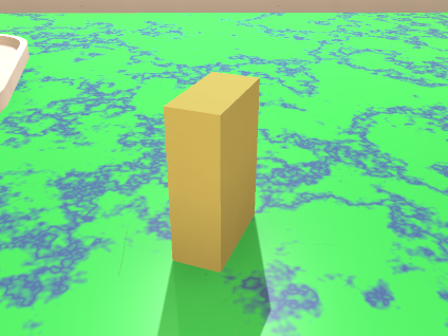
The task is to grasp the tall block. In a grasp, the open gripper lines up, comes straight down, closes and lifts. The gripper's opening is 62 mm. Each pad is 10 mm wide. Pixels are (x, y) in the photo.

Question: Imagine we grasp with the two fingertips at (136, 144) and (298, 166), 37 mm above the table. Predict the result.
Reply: It's held firmly, and lifts cleanly.
